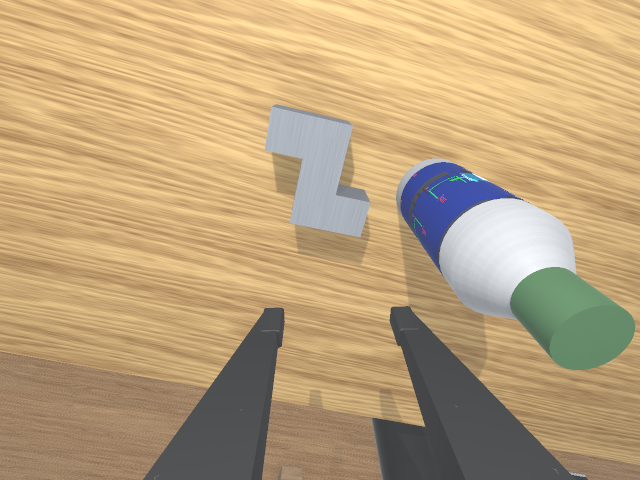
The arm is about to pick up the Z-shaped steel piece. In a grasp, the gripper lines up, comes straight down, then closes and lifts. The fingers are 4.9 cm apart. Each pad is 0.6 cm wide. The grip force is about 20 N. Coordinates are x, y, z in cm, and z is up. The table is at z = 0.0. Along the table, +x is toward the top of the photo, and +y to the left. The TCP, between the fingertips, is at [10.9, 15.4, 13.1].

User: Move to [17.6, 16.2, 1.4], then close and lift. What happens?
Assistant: A finger hits the Z-shaped steel piece on the way in.

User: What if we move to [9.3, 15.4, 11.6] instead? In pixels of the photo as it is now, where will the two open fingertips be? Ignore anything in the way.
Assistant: [288, 322] and [381, 321]

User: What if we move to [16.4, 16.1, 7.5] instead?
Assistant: [275, 170] and [365, 169]

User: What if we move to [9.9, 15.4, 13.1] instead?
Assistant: [285, 331] and [387, 330]

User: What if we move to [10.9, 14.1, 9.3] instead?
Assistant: [312, 273] and [399, 272]

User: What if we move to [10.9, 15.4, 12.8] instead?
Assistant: [285, 311] and [388, 310]

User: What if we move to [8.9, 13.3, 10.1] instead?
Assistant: [327, 311] and [412, 310]

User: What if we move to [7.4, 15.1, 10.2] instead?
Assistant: [296, 332] and [379, 331]

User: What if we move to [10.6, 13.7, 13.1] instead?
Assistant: [321, 319] and [425, 318]
